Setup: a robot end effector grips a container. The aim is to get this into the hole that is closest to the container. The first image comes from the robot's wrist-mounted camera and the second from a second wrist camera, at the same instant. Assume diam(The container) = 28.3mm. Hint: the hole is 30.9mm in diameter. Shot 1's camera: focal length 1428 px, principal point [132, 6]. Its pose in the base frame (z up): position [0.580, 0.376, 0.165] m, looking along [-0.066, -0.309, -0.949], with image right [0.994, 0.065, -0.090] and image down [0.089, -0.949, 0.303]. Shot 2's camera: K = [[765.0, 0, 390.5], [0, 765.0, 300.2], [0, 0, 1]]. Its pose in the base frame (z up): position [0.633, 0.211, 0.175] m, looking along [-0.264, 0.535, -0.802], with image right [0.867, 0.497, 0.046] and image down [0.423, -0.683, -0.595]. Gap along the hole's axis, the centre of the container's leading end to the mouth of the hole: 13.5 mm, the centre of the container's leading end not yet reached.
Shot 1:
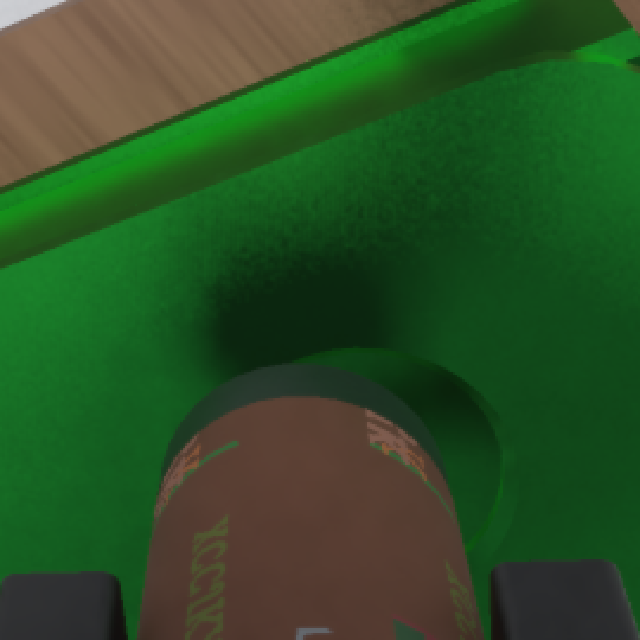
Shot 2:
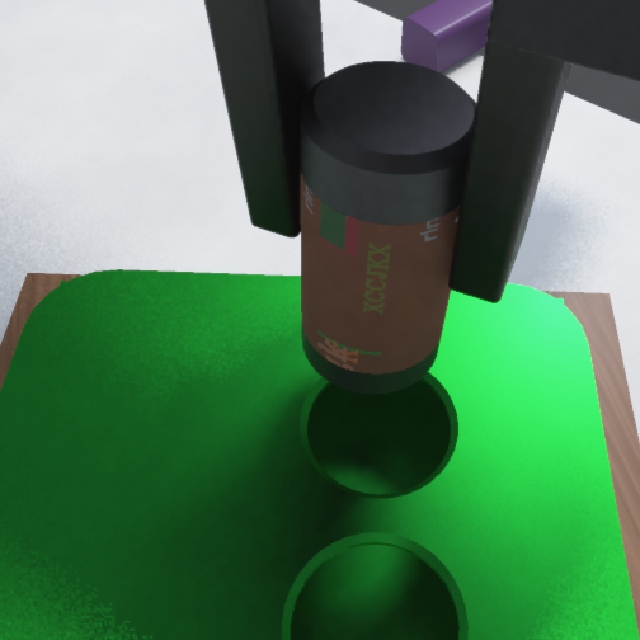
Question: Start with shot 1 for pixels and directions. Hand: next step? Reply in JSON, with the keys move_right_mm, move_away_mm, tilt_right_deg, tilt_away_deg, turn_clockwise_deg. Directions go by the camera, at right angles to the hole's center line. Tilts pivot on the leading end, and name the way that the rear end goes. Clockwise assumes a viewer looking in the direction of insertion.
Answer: {"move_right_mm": 6.2, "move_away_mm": 9.7, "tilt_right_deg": 0, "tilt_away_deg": 5, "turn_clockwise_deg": 0}
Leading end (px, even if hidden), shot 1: [302, 485]
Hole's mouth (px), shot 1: [362, 483]
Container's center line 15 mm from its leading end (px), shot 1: [306, 575]
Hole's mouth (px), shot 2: [379, 422]
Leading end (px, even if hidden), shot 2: [370, 343]
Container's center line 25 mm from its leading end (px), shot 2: [378, 258]
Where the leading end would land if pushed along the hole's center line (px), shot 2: [368, 376]
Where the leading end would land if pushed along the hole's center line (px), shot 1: [299, 408]

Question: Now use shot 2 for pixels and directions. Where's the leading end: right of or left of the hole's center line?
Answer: Left

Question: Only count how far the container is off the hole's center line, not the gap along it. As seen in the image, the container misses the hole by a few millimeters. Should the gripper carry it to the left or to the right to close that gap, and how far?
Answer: To the right, 2.9 mm

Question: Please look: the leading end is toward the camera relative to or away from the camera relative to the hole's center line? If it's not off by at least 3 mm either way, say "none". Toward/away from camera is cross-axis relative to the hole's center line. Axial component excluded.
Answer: Away

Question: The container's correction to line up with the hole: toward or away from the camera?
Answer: Toward
